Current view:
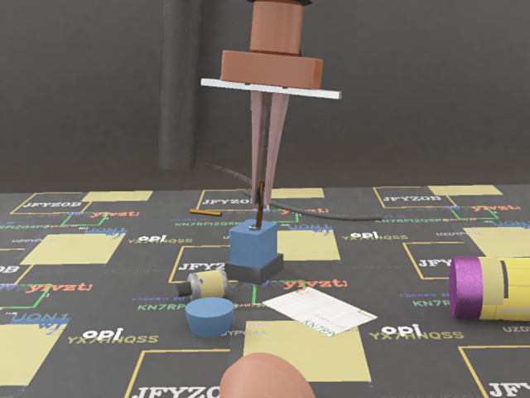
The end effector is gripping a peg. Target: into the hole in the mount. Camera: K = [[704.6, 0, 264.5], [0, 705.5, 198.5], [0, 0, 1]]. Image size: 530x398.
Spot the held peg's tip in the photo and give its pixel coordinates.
(258, 226)

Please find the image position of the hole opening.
(254, 225)

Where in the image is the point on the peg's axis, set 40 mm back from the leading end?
(262, 184)

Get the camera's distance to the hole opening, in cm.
66.6 cm

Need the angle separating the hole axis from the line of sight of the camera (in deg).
72 degrees

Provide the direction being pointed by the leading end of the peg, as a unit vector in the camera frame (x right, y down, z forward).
[-0.08, 0.96, 0.26]

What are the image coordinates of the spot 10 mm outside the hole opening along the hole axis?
(254, 215)

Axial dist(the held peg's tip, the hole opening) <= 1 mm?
yes

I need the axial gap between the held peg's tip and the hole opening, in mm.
0 mm

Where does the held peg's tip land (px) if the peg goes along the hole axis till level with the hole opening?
(258, 226)

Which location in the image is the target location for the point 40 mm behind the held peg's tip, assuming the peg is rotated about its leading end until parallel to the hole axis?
(257, 184)

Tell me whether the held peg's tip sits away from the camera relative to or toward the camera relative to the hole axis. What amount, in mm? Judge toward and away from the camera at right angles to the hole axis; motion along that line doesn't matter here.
Can't tell exactly from this view: somewhere between 12 mm toward and 2 mm away. A closer look or another angle would help.

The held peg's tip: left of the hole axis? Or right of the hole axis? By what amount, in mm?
right, 4 mm

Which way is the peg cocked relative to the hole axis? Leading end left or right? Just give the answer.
left
